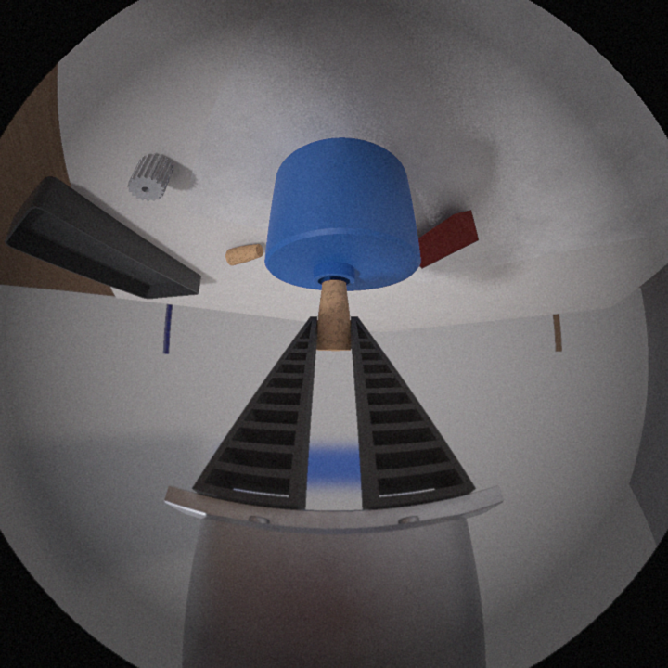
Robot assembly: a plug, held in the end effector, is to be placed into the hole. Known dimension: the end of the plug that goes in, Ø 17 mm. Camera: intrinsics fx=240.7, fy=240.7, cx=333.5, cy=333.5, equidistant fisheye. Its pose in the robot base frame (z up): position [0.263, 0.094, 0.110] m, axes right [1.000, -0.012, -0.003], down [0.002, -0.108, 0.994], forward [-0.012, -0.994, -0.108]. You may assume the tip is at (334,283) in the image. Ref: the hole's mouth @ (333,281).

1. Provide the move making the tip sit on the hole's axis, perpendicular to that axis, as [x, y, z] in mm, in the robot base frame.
[-0.1, -0.2, 0.0]

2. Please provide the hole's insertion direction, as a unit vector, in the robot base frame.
[0.00, 0.00, -1.00]

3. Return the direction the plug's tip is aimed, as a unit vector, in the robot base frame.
[0.00, 0.00, -1.00]
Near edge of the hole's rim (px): (333,276)
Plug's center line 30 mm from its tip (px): (333,339)
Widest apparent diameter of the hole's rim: 33 px
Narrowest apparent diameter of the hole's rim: 10 px
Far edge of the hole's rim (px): (333,286)
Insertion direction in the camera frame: [0.00, -0.99, 0.11]
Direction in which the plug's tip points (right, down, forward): [0.00, -0.99, 0.11]
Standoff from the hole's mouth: 1.4 mm
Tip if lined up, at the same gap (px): (333,284)
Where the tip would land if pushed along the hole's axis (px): (334,281)
